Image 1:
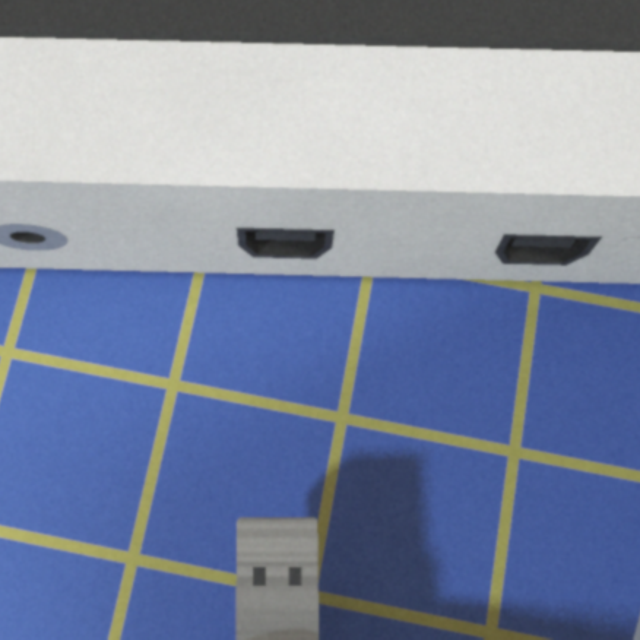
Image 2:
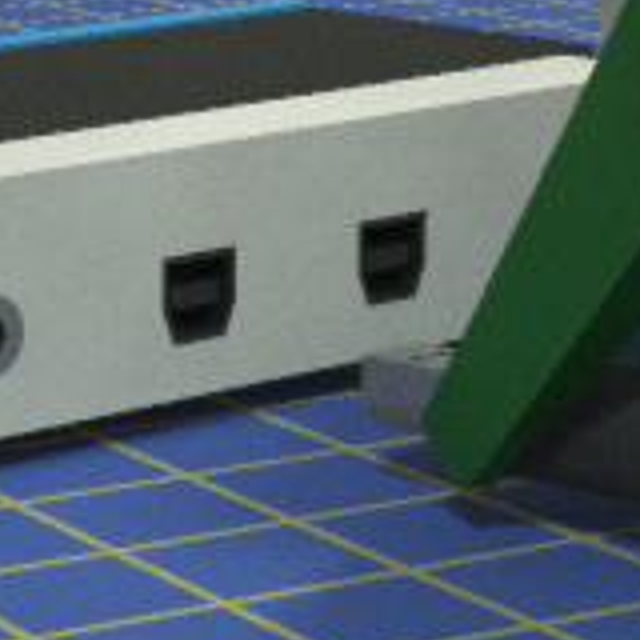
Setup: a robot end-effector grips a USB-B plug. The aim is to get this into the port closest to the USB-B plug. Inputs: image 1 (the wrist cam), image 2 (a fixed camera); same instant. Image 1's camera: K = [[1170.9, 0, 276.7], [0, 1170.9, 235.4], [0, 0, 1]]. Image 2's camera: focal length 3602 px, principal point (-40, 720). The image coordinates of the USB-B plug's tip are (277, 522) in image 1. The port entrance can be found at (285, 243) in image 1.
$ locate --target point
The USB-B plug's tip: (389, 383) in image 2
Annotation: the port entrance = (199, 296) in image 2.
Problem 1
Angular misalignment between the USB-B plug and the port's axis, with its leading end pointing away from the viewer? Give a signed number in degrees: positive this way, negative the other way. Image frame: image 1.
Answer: 1
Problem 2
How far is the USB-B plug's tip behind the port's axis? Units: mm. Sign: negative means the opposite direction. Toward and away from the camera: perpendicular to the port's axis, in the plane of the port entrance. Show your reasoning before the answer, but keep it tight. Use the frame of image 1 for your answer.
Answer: Image 1: leading end at (277, 522), port at (285, 243)
Image 2: leading end at (389, 383), port at (199, 296)
Let g be the gap along the axis, d the offset away from image 1's camera, and s the offset to the right in image 1
s ≈ -0.1 mm
In image 1 it looks 28.6 mm out along the axis: 0.94 g + 0.34 d = 28.6
In image 2 it looks 4.1 mm across the axis (down is positive): 0.95 d - 0.31 s = 4.1
Solving: g = 28.9 mm, d = 4.3 mm
=> 4.3
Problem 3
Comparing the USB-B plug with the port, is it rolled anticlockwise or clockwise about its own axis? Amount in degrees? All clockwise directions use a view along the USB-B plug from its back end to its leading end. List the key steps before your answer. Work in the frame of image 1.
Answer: Across its leading end, its midline runs from (238, 522) to (316, 522)
Matched to the port, that would run from (238, 522) to (316, 522)
So it's rolled about 0°
=> 0 degrees
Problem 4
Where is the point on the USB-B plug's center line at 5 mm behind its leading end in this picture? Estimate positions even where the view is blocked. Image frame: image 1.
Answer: (277, 572)
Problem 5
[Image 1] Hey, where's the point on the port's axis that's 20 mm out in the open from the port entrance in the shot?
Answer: (280, 428)
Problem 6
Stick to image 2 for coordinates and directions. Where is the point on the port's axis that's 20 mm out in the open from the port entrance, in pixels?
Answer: (329, 327)
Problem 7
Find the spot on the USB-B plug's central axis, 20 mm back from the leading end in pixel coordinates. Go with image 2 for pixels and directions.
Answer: (539, 415)
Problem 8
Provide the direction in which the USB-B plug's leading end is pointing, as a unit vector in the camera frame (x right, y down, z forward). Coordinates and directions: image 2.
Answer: [-0.63, -0.22, 0.75]
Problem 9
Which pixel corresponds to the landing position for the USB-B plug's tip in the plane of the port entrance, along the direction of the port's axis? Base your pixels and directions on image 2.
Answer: (199, 336)
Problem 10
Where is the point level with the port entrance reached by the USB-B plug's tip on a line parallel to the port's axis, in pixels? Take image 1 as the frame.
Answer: (284, 256)
